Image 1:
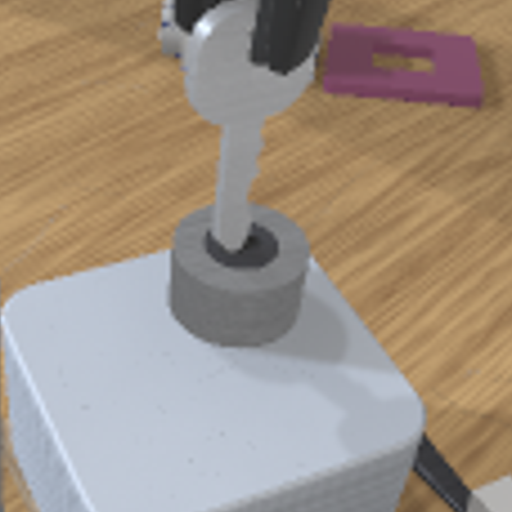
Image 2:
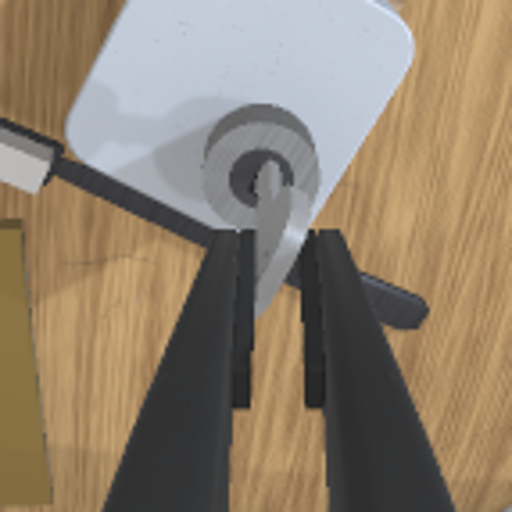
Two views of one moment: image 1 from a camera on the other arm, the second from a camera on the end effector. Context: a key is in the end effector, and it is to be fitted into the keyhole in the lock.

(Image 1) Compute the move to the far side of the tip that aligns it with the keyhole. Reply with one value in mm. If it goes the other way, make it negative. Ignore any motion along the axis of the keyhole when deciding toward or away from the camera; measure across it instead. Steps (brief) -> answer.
Image 1: tip at (231, 247), keyhole at (241, 244)
Image 2: tip at (266, 171), keyhole at (261, 179)
Let g be the gap along the axis, d the offset away from image 1's camera, and s the offset to the right in image 1
s ≈ -1.6 mm
In image 1 it looks -0.6 mm out along the axis: 0.76 g + 0.65 d = -0.6
In image 2 it looks -1.5 mm out along the axis: 0.35 g + 0.83 d + 0.43 s = -1.5
Solving: g = 0.1 mm, d = -1.0 mm
Answer: 1.0

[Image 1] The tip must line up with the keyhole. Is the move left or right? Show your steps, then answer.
Tip at (231, 247), keyhole at (241, 244)
Gap along the axis ≈ 0.1 mm
Pushed straight in, it lands at (231, 247)
Its miss has a component of 10.0 px left
Scale that way ≈ 6.07 px/mm
Offset = 10.0 / 6.07 = 1.6 mm
Answer: Right

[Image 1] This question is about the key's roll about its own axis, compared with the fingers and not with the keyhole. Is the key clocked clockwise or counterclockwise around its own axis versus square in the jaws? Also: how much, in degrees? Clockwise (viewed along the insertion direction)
Clockwise, 27 deg
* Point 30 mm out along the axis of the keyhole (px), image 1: (259, 93)
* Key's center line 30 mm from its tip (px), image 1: (248, 95)
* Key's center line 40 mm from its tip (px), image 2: (271, 261)
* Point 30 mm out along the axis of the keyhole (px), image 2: (264, 243)
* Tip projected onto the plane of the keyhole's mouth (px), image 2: (265, 170)
